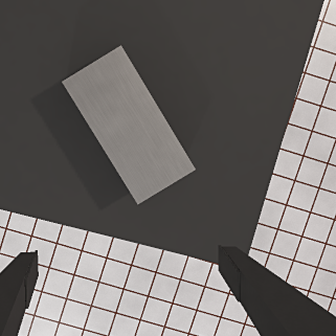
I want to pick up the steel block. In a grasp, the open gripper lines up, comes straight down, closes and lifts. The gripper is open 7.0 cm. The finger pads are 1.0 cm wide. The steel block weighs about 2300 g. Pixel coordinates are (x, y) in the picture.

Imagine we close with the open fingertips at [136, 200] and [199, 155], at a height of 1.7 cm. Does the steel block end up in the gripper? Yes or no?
No
